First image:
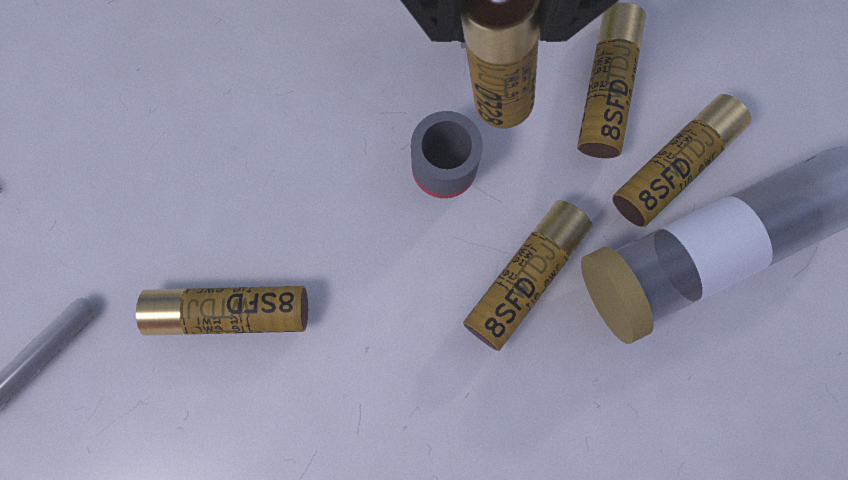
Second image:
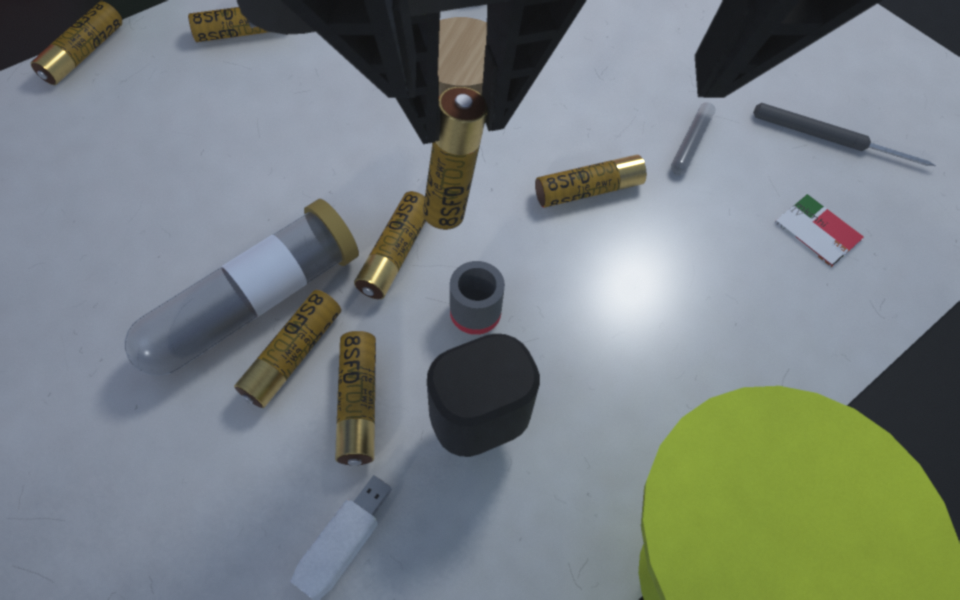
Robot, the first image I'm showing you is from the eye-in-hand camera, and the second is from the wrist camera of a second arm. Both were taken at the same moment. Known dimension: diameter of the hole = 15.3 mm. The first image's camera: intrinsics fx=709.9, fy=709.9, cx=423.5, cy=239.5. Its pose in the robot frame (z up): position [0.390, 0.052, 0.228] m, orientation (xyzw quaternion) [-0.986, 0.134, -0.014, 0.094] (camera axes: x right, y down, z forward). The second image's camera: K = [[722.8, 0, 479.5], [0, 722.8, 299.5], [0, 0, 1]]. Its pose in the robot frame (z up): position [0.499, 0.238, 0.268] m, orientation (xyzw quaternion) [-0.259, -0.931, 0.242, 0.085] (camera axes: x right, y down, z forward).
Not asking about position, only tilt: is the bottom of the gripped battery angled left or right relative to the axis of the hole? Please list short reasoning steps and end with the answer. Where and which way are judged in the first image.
Bottom at (504, 100)
30 mm back along its center line: (501, 44)
If it were straight, that would be at (521, 42)
The difference has a component of 19.0 px left
At about 5.06 px/mm, that's 19.0 / 5.06 = 3.8 mm
Its tail end leans asin(3.8 / 30) = 7° that way, so its bottom points right
Answer: right

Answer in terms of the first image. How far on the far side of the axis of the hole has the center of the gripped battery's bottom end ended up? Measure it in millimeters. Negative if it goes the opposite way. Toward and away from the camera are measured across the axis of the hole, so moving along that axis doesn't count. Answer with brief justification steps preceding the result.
The first image: bottom at (504, 100), hole at (446, 145)
The second image: bottom at (443, 213), hole at (477, 284)
Let g be the gap along the axis, d the offset away from the first image's camera, and s the offset to the right in the first image
s ≈ 12.8 mm
In the first image it looks 11.9 mm out along the axis: 0.32 g + 0.94 d - 0.09 s = 11.9
In the second image it looks 23.3 mm out along the axis: 0.51 g - 0.85 d - 0.11 s = 23.3
Solving: g = 45.7 mm, d = -1.7 mm
Answer: -1.7

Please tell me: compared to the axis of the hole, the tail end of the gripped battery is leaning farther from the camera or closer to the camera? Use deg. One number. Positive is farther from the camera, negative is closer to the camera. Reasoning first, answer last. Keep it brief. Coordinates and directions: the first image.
If it were straight, the gripped battery would be seen about 23° from end-on
It's seen about 22° from end-on
Its tail end leans 23 - 22 = 1° closer to the camera, so its bottom points farther from the camera
Answer: -1

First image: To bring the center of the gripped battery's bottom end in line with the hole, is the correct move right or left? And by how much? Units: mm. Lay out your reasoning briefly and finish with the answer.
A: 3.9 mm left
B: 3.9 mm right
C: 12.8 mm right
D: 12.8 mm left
Bottom at (504, 100), hole at (446, 145)
Gap along the axis ≈ 45.3 mm
Pushed straight in, it lands at (487, 158)
Its miss has a component of 42.3 px right
Scale that way ≈ 3.31 px/mm
Offset = 42.3 / 3.31 = 12.8 mm
Answer: D
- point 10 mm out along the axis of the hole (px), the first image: (447, 133)
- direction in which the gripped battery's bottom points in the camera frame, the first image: [0.13, 0.18, 0.98]
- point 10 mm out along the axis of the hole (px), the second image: (478, 270)
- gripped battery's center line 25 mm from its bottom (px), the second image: (452, 163)
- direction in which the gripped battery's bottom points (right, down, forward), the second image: [-0.16, 0.53, 0.84]
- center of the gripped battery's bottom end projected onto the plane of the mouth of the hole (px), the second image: (444, 282)
